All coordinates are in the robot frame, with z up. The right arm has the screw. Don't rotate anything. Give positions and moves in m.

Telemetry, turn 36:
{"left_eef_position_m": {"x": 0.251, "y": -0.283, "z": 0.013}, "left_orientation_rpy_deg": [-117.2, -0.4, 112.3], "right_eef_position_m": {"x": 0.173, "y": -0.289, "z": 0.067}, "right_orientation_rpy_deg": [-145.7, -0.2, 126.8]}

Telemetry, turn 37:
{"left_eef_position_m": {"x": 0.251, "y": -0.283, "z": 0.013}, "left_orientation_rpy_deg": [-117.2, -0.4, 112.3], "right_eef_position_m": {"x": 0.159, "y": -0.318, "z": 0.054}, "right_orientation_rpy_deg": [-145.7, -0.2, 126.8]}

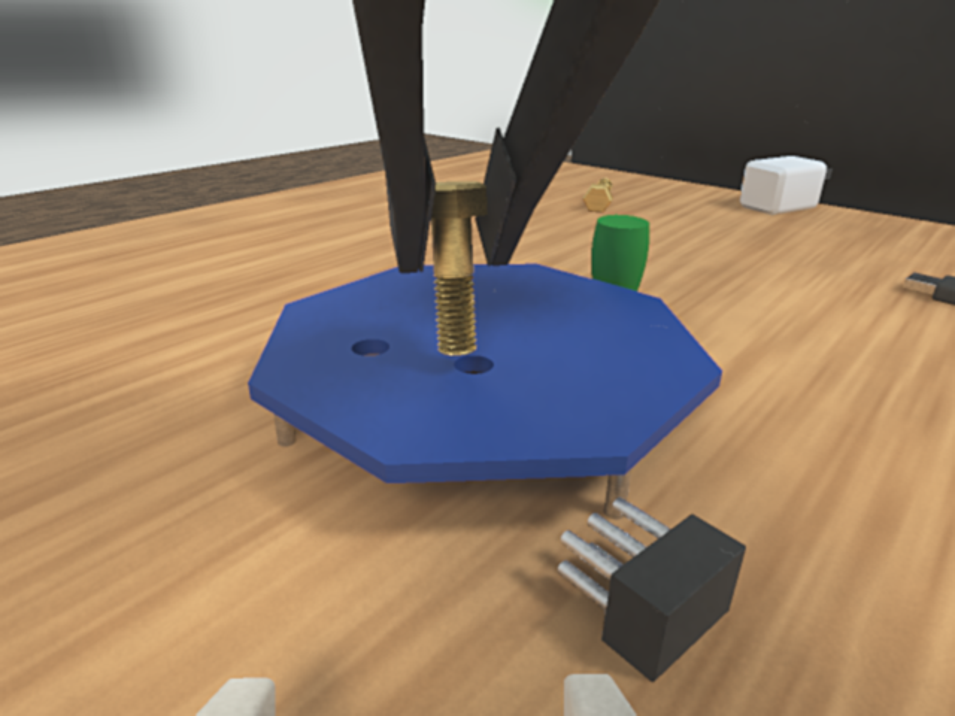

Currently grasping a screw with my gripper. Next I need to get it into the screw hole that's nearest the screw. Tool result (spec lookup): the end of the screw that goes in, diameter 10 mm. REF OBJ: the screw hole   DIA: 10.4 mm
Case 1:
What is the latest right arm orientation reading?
[-145.7, -0.2, 126.8]

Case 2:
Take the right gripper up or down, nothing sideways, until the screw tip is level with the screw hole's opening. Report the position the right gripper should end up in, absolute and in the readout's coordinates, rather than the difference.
{"x": 0.159, "y": -0.318, "z": 0.048}

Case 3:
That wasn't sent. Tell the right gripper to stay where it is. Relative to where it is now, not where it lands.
{"x": 0.000, "y": 0.000, "z": 0.000}
